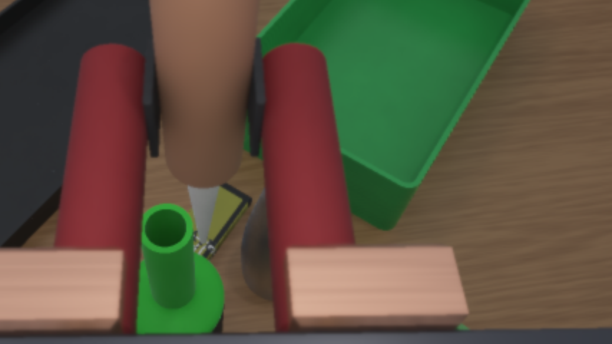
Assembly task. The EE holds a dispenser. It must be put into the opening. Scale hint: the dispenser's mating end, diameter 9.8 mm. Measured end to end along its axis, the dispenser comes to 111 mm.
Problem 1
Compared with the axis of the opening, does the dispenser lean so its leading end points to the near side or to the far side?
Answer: Far side

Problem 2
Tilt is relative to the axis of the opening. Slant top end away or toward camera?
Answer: away

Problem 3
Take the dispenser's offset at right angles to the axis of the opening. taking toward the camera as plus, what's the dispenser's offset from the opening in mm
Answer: +7.1 mm

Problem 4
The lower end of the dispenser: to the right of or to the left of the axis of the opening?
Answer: Right

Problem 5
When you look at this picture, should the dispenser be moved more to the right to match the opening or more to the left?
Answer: left
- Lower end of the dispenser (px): [203, 240]
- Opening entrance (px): [165, 227]
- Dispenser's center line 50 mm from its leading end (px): [203, 151]
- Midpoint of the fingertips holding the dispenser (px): [204, 67]
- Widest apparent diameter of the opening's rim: 42 px
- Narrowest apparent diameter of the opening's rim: 38 px
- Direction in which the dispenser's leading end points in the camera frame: [-0.02, 0.54, 0.84]

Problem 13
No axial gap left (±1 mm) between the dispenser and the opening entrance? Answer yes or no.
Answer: No
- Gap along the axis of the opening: 4.2 mm
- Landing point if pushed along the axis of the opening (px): [203, 246]
